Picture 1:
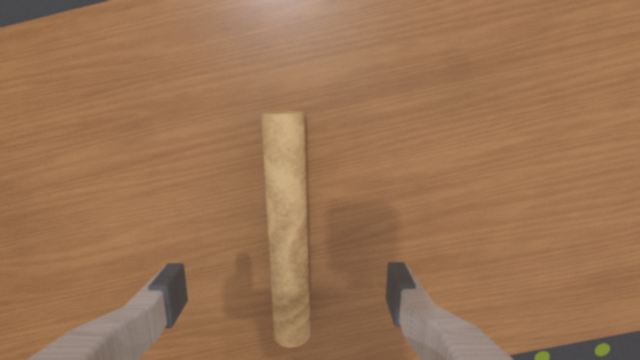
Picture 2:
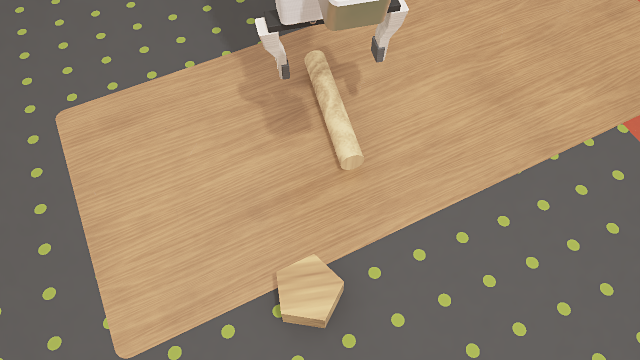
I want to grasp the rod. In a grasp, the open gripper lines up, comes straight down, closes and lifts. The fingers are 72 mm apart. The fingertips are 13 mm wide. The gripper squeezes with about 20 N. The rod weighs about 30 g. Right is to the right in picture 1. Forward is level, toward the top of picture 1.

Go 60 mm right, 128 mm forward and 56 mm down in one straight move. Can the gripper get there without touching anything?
Yes
